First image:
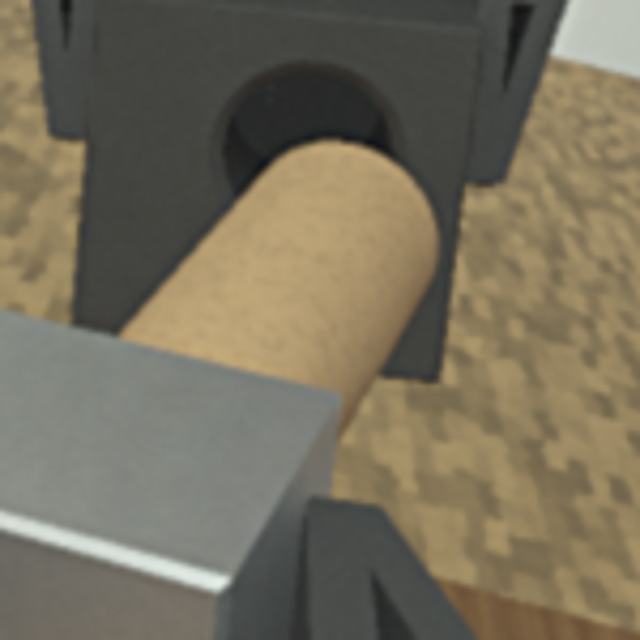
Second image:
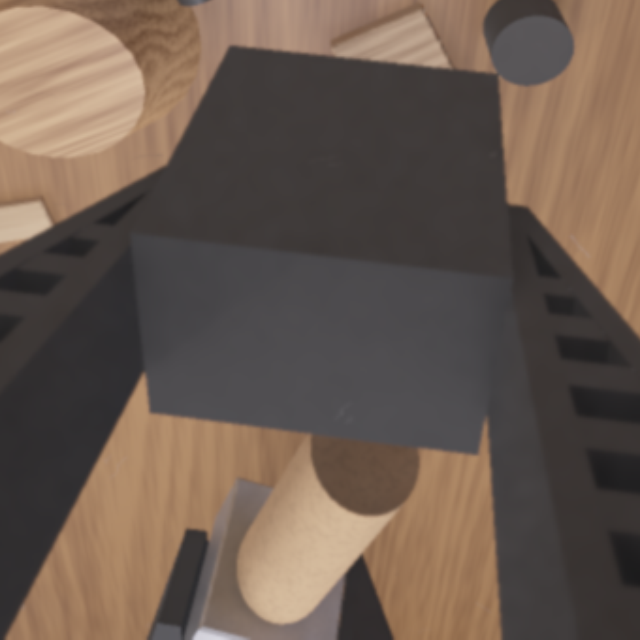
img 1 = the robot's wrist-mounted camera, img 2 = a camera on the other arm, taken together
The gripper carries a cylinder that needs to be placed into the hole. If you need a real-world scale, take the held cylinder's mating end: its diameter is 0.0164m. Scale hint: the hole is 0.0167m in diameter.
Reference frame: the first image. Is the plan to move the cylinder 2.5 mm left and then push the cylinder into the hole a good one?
No. Swing the cylinder's back end 17° right and 6° up in the image, pivoting on its leading end. Then make that move, and guide it straight in.
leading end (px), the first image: [340, 235]
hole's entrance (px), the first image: [308, 157]
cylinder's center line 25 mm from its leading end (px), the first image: [247, 365]
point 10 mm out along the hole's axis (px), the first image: [308, 185]
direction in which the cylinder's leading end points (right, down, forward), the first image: [0.38, -0.26, 0.89]
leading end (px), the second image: [365, 451]
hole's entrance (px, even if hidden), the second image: [356, 334]
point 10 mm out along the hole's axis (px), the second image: [352, 385]
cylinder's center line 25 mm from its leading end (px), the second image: [316, 519]
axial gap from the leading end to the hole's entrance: 24.0 mm
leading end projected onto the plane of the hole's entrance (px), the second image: [376, 335]
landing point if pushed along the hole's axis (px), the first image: [334, 162]
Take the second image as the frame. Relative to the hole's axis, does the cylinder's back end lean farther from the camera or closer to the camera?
farther
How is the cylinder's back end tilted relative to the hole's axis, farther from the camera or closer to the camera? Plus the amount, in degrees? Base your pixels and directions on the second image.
8° farther
